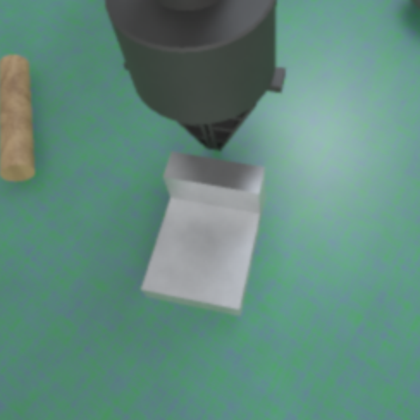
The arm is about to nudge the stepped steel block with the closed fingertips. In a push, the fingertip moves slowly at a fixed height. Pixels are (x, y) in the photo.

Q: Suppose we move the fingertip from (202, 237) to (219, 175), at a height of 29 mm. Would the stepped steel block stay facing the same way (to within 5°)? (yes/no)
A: yes
